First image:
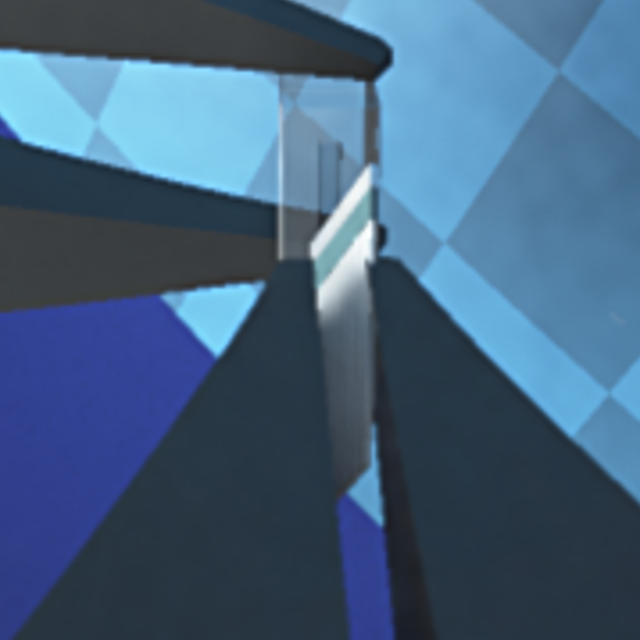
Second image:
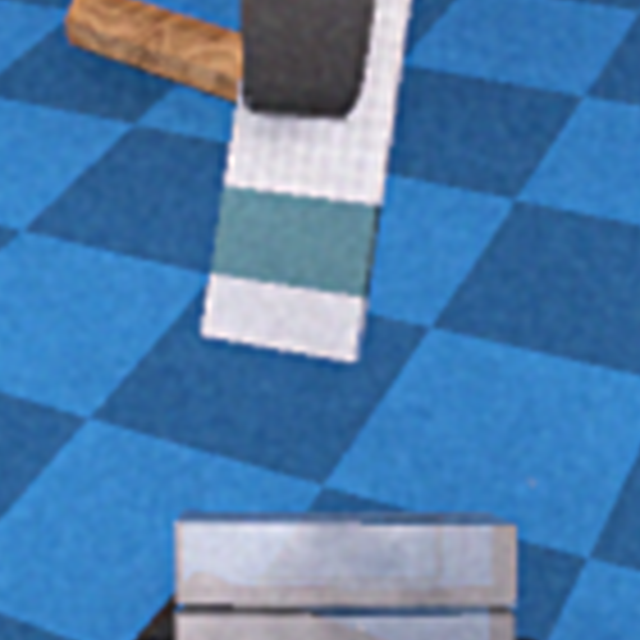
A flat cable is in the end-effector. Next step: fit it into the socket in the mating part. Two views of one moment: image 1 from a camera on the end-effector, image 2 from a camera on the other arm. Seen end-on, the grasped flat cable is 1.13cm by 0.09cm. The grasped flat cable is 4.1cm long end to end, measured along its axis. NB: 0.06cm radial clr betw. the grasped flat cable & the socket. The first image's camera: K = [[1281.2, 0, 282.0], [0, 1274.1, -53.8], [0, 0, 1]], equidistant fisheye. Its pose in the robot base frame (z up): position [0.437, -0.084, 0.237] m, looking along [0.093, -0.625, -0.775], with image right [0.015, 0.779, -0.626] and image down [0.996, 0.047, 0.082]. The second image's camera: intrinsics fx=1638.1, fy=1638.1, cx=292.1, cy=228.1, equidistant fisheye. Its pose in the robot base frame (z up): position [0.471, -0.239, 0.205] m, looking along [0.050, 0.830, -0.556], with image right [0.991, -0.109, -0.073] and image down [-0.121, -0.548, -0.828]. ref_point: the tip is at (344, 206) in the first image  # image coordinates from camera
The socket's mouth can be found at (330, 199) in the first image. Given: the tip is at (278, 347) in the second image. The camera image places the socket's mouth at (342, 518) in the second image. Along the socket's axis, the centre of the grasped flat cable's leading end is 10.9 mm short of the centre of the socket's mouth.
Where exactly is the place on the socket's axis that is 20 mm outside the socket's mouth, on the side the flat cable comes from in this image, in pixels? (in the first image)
(341, 288)
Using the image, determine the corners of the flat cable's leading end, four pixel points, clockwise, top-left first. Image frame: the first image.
(371, 162), (378, 166), (318, 248), (311, 244)
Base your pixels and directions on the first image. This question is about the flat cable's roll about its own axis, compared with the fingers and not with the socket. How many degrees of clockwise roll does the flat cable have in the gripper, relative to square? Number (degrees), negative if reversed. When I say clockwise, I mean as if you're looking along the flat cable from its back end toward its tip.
30
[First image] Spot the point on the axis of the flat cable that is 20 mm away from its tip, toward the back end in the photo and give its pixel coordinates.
(337, 332)
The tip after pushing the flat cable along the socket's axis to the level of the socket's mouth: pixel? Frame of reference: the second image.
(276, 516)
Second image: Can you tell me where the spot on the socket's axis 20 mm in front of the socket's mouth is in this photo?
(346, 207)
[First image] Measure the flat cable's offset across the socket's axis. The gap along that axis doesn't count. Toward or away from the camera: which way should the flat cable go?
Away from the camera
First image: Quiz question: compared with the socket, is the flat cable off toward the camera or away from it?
Toward it
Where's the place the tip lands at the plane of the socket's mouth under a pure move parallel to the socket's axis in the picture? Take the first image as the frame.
(338, 163)
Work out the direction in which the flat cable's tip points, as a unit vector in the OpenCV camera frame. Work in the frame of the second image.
[-0.15, 0.99, -0.02]
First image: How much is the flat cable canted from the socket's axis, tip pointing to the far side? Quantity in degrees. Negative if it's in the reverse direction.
-7
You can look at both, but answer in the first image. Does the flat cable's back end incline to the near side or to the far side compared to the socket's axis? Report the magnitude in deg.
7° to the far side
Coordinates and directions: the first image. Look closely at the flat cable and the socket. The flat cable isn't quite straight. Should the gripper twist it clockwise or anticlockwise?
anticlockwise
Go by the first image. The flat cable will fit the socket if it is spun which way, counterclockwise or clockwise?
counterclockwise
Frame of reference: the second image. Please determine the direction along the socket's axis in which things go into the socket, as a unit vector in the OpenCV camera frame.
[-0.01, 0.99, -0.10]
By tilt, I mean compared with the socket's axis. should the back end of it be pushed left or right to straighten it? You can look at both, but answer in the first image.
right
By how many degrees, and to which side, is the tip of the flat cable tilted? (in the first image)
6° to the right
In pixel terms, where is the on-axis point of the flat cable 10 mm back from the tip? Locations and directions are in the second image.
(301, 194)
